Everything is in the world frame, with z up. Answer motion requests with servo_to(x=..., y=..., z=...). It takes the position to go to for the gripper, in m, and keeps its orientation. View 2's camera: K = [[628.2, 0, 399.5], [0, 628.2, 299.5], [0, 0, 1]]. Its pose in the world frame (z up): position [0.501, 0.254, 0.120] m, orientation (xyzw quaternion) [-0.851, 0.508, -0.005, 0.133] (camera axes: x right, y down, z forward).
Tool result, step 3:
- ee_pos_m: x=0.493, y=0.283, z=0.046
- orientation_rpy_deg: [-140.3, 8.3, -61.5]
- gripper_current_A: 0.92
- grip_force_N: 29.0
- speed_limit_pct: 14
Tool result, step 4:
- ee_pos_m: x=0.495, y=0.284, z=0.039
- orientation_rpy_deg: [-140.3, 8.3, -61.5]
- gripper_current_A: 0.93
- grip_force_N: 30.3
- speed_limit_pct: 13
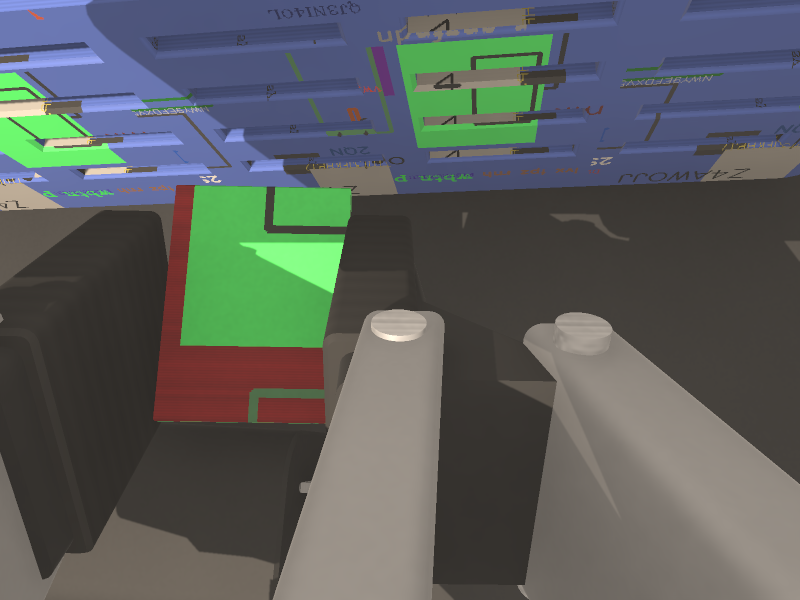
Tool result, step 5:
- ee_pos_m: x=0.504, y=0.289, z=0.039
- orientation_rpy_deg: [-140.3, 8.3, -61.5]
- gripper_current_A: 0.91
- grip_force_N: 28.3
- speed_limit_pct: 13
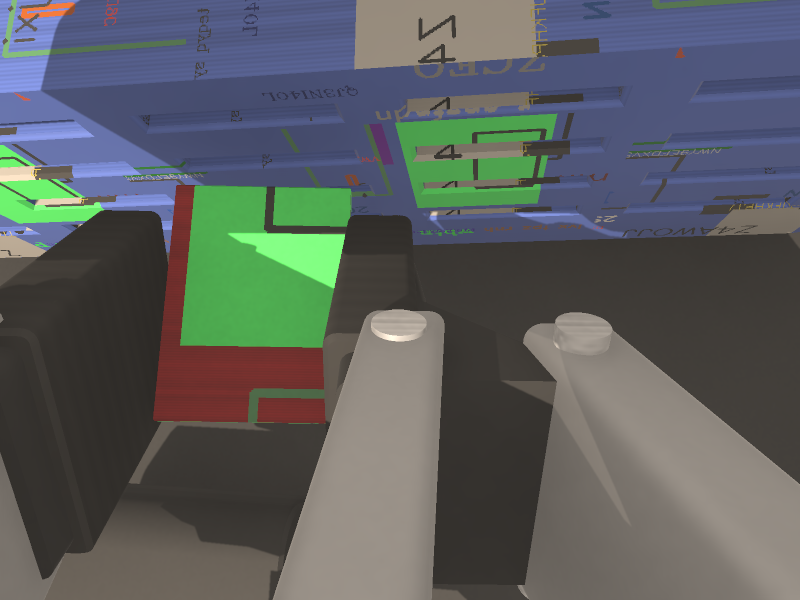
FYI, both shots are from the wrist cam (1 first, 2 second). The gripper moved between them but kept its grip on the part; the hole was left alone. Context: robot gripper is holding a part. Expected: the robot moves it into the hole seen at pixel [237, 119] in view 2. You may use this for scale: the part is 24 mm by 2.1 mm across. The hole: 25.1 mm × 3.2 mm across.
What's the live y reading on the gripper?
0.289

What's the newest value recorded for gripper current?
0.91 A

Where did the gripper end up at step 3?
x=0.493, y=0.283, z=0.046
